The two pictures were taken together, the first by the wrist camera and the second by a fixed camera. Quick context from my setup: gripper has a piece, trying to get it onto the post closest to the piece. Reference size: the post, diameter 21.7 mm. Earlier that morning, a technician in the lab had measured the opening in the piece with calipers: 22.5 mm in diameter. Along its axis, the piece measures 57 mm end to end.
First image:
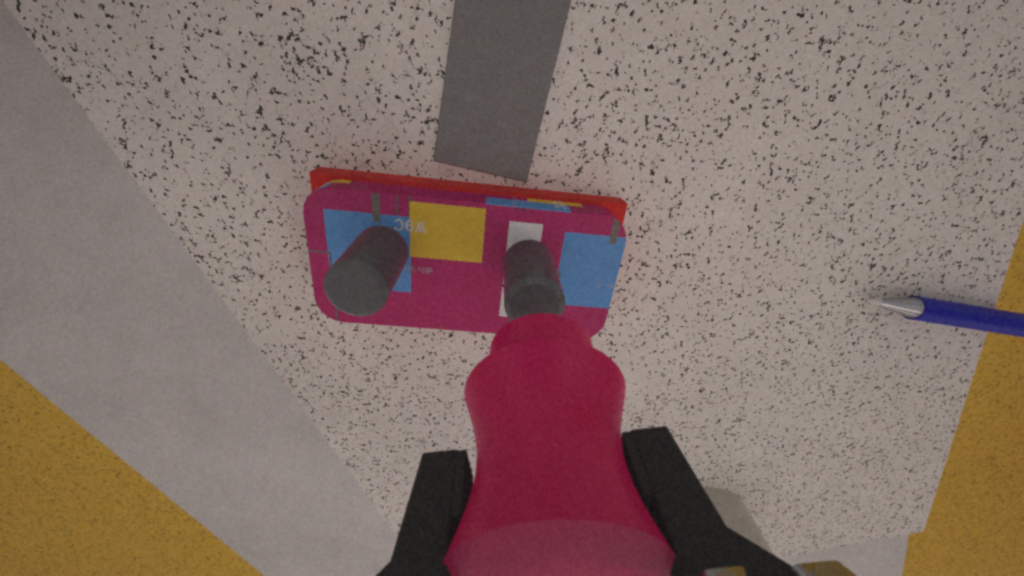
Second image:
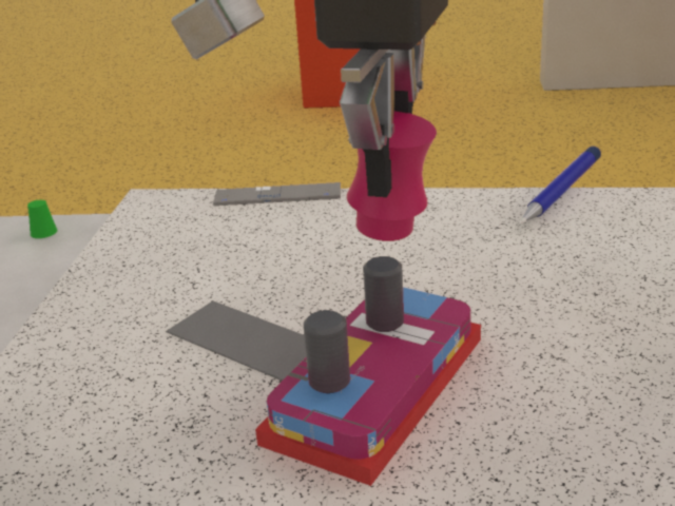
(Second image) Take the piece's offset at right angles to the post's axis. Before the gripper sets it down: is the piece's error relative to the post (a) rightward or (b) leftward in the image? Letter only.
a
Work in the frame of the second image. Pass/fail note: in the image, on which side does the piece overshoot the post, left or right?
Right
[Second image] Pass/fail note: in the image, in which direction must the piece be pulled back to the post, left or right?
Left
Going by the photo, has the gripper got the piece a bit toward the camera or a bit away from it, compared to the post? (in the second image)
A bit toward the camera, 0.9 mm.
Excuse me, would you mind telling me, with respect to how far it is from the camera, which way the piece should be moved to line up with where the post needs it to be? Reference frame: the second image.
Farther from the camera
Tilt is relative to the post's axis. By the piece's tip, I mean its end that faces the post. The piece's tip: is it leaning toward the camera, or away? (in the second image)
away
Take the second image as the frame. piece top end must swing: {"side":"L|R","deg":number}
{"side":"L","deg":7}
